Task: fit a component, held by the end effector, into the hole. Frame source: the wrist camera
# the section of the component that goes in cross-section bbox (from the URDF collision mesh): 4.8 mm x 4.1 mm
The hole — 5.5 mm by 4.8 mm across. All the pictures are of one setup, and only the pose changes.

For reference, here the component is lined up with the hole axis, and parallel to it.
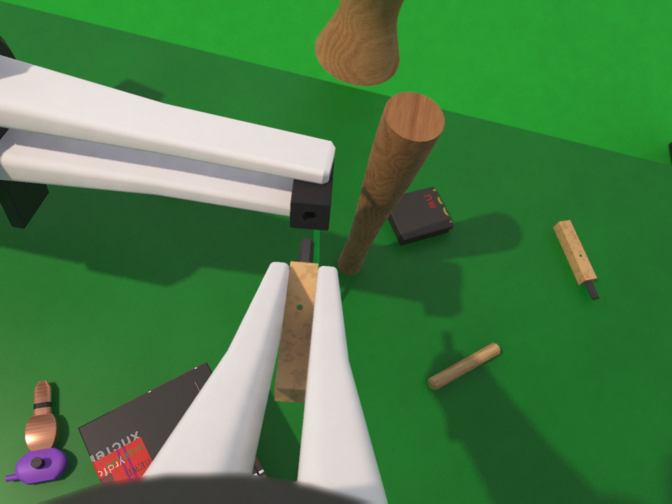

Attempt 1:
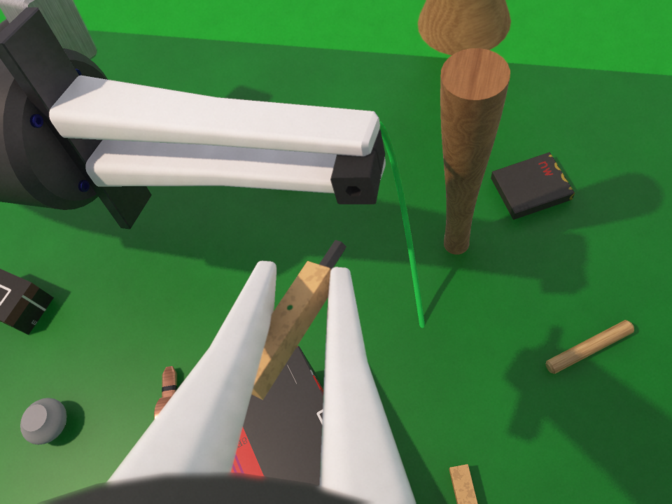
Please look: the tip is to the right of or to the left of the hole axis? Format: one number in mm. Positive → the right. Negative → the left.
-0.4

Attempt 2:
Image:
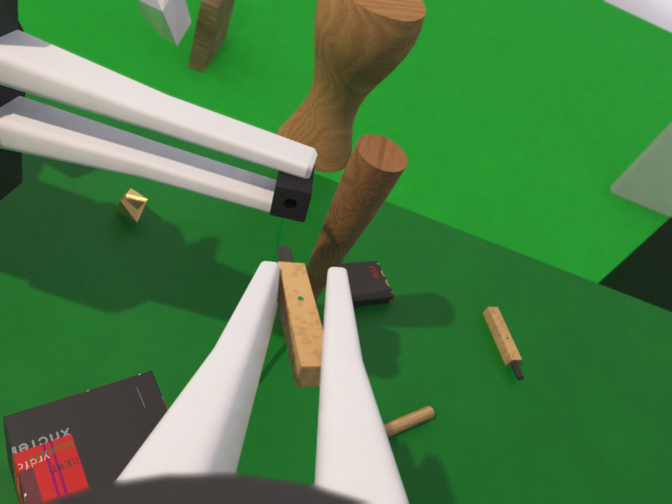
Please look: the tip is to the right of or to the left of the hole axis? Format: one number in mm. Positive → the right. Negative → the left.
0.0

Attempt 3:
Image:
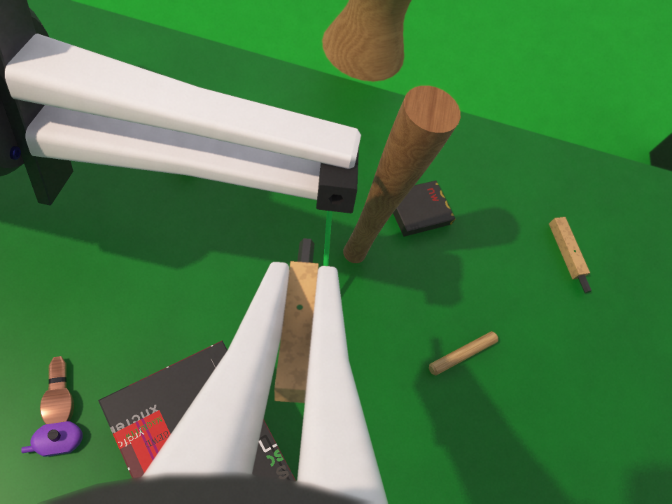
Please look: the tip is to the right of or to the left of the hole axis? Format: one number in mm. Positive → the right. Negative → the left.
-8.4
